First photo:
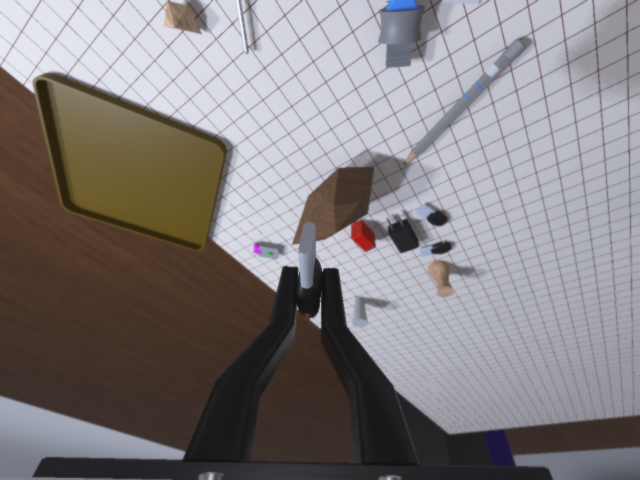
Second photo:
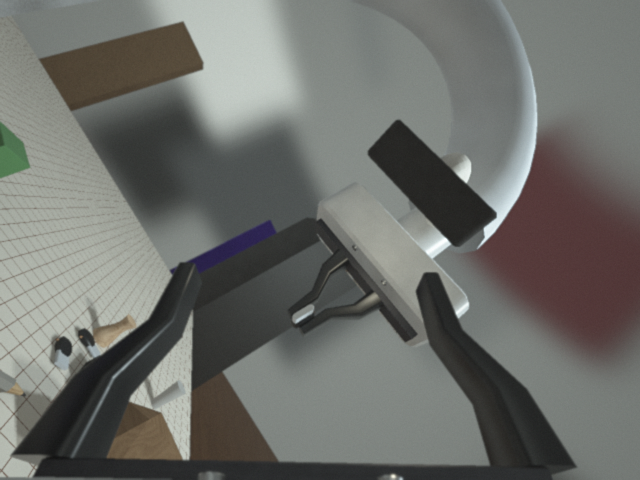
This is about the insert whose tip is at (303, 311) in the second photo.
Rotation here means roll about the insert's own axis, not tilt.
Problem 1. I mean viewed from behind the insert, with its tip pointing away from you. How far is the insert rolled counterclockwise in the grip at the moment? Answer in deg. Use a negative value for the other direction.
4
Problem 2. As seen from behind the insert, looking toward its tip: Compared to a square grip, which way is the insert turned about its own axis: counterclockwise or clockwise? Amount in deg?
4 deg counterclockwise
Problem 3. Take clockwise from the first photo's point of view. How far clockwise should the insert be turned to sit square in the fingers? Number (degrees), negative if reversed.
-4
